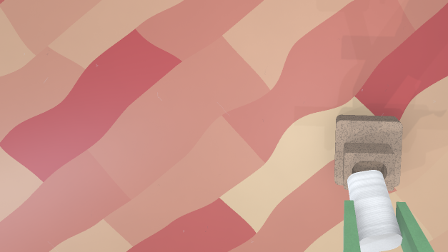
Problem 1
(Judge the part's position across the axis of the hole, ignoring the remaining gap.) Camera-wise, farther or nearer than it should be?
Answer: Nearer
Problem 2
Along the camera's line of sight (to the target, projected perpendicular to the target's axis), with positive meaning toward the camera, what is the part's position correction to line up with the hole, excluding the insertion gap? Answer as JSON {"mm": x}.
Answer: {"mm": -1.6}
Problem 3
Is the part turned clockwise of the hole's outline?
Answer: No.
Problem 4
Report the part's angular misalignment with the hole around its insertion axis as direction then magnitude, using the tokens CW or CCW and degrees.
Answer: CCW 10.0
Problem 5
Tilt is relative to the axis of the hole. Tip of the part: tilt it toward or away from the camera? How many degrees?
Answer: Away, 21.4°
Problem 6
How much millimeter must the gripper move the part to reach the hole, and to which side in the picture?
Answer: 4.4 mm to the right
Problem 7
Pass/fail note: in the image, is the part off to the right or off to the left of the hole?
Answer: Off to the left
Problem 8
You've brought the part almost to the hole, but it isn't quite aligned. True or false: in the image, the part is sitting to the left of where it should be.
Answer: True
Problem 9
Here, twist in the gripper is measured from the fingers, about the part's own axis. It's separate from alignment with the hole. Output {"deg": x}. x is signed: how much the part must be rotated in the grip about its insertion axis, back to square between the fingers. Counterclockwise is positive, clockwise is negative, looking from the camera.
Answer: {"deg": -9.0}
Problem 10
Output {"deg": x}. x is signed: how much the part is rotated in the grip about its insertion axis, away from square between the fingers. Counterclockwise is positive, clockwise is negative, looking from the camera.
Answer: {"deg": 9.0}
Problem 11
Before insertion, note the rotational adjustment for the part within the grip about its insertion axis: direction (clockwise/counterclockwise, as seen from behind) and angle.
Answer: Clockwise, 9.0°
